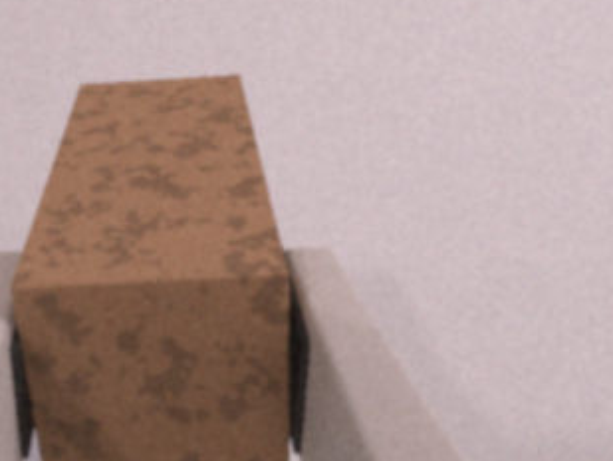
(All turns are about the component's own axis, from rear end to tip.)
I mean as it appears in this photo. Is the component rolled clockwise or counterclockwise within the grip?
counterclockwise
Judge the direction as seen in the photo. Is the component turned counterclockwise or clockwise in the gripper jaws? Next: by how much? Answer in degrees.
4 degrees counterclockwise
